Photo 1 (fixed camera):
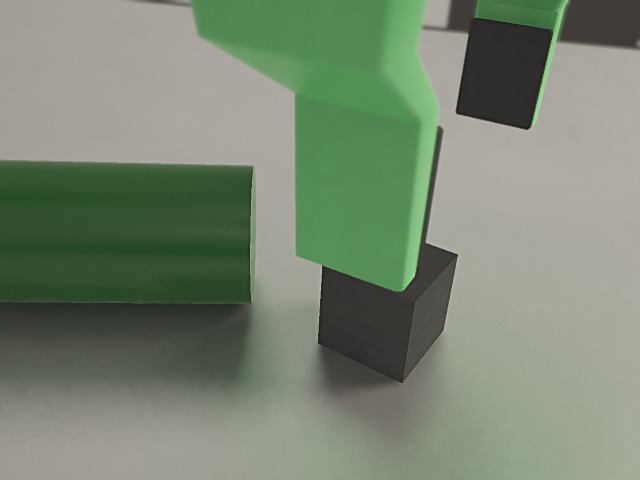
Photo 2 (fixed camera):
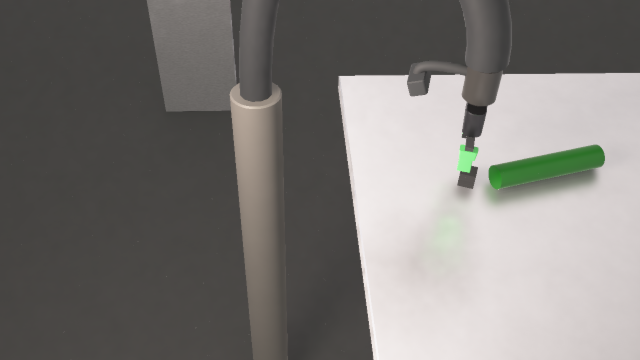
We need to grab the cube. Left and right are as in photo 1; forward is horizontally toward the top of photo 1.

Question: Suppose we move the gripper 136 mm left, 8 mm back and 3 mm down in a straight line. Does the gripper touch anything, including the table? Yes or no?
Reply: No
